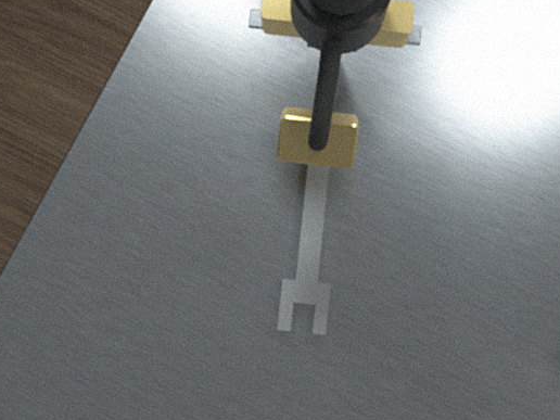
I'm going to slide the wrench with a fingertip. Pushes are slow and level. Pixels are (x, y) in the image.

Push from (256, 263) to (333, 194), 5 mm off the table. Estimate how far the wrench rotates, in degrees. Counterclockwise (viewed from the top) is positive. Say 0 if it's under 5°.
0
